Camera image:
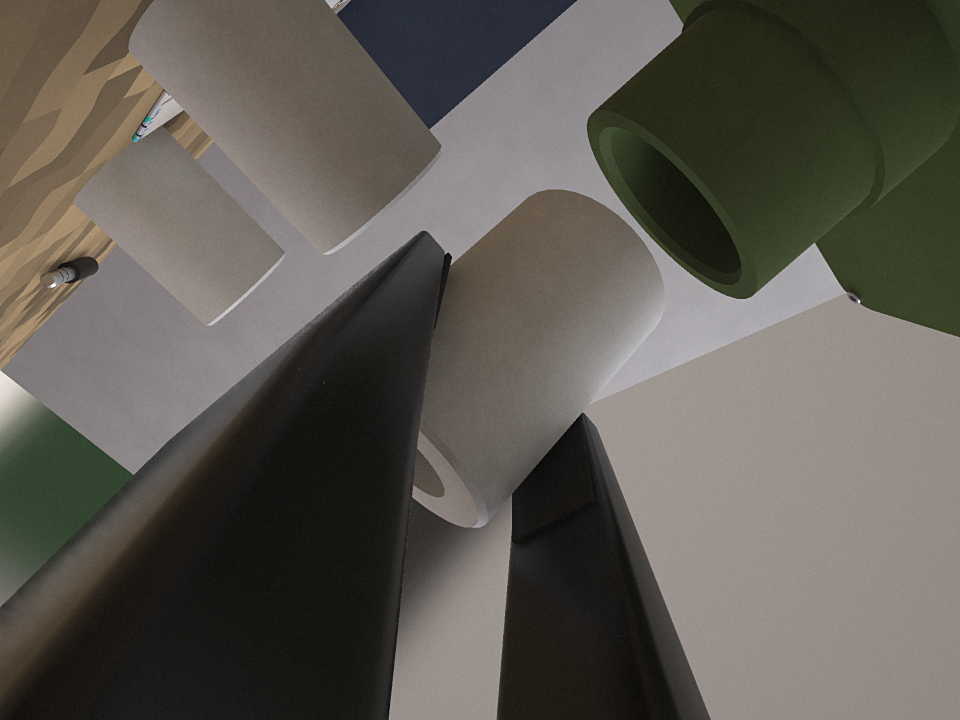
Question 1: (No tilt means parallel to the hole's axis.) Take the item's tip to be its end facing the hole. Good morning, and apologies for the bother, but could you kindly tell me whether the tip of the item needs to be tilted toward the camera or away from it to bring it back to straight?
Toward

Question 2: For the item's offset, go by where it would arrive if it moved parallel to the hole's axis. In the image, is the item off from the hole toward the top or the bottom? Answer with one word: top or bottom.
top

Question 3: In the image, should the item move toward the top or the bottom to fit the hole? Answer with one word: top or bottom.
bottom
